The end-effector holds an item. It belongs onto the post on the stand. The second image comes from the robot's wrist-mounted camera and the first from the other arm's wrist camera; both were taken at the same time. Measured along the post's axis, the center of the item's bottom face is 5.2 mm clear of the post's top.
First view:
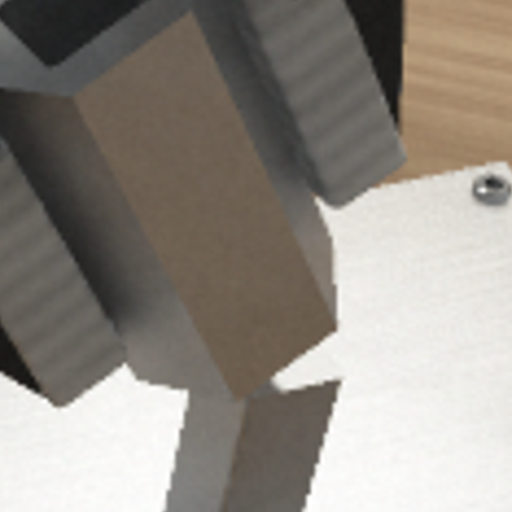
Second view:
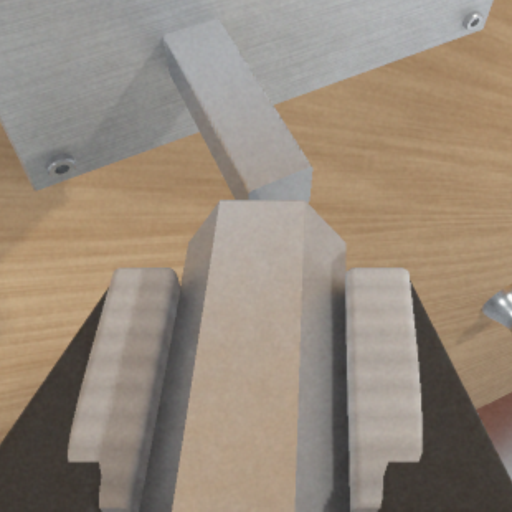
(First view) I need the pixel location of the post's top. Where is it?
(272, 351)

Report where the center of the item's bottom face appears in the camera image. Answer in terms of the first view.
(235, 312)

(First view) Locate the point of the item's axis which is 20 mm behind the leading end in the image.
(151, 148)

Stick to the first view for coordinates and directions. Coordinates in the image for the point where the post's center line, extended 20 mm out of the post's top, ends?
(320, 162)

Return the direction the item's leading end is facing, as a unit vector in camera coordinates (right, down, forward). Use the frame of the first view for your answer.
[0.42, 0.54, 0.73]

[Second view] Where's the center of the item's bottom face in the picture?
(267, 240)

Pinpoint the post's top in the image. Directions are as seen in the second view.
(280, 197)

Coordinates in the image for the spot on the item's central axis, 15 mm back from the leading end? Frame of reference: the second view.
(257, 354)

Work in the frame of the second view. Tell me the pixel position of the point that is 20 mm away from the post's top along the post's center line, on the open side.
(354, 326)

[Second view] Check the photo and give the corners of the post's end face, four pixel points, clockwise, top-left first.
(248, 192), (313, 165), (309, 202), (249, 229)

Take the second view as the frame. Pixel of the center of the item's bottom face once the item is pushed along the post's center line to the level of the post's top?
(250, 209)

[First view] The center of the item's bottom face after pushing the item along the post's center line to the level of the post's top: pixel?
(224, 359)

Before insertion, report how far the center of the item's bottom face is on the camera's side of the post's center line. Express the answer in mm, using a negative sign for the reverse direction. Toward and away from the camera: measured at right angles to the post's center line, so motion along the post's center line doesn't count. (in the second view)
1.5

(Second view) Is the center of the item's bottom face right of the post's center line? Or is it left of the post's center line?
Left

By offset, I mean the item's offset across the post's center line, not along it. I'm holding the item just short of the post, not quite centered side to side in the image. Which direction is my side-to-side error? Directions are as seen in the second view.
Leftward.

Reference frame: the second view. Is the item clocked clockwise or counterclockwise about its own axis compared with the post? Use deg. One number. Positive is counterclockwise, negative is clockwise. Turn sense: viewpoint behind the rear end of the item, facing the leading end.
3

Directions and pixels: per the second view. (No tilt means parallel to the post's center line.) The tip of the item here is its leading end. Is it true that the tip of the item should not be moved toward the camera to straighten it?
No

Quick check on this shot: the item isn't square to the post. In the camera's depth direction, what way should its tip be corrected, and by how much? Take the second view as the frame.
Toward the camera, 15°

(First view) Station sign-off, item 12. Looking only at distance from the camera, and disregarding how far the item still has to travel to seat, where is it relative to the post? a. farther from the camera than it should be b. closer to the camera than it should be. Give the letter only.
b

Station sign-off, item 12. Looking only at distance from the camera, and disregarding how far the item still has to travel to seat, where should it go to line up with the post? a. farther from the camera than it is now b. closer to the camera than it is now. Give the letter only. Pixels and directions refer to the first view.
a
